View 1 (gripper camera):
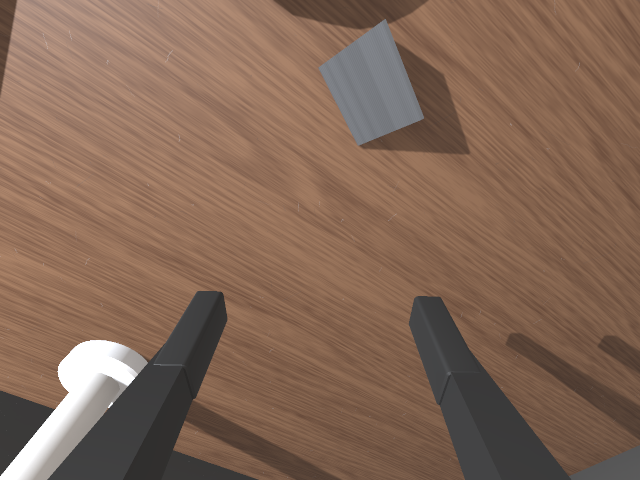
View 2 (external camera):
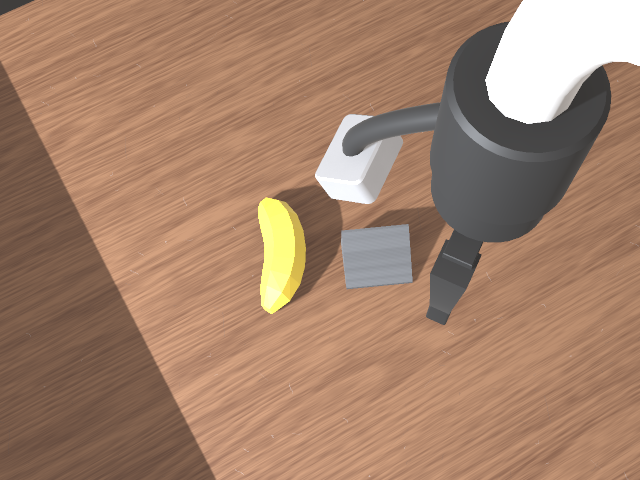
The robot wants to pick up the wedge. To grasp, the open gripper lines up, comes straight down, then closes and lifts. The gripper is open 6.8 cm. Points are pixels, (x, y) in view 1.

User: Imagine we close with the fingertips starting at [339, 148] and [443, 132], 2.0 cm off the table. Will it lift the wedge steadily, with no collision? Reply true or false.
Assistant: false
